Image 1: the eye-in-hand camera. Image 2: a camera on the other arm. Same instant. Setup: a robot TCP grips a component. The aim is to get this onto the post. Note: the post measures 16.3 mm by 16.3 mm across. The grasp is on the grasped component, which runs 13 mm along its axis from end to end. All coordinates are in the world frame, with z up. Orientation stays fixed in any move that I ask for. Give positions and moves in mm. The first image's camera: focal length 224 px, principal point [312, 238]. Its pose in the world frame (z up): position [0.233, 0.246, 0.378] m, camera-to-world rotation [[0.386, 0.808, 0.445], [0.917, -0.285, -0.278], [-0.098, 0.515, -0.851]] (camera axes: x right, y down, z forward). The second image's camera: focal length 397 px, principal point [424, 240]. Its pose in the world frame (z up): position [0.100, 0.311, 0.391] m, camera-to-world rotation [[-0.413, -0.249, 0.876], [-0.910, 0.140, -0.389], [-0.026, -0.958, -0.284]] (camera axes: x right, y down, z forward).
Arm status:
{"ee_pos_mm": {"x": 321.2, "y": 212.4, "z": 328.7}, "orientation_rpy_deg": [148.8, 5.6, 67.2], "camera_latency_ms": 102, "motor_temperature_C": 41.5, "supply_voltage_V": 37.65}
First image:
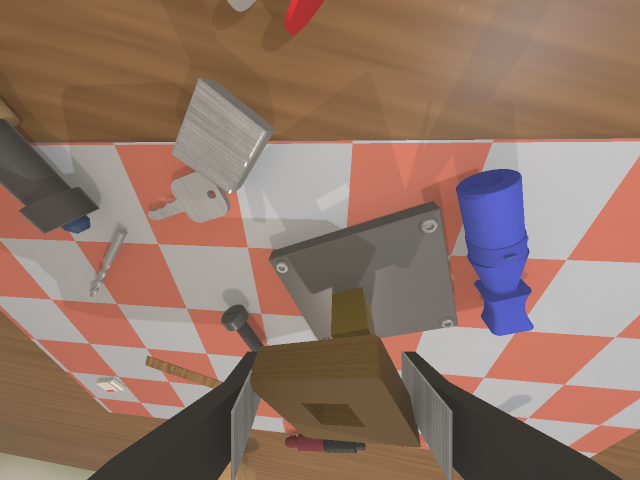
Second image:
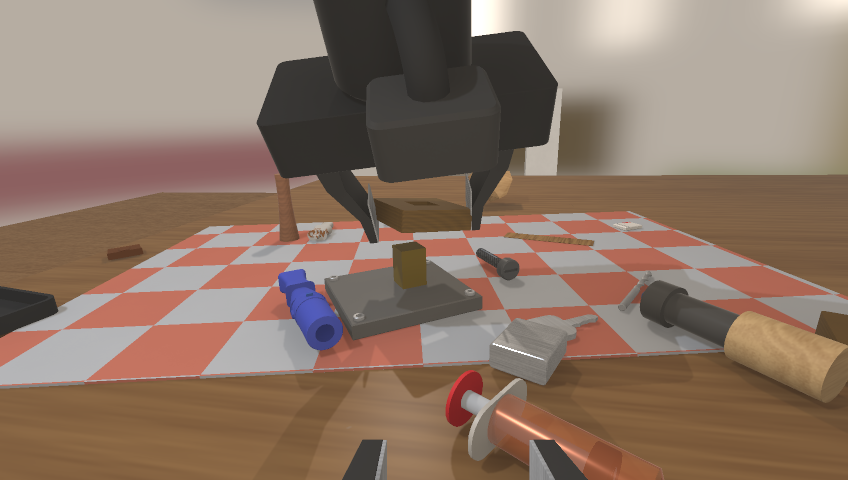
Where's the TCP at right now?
{"x": 321.2, "y": 212.4, "z": 328.7}
